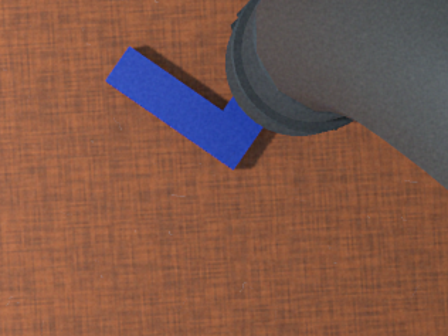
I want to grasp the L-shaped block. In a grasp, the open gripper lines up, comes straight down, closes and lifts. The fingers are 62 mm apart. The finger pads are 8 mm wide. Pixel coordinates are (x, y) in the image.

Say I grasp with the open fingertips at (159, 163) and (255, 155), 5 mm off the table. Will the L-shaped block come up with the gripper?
No.
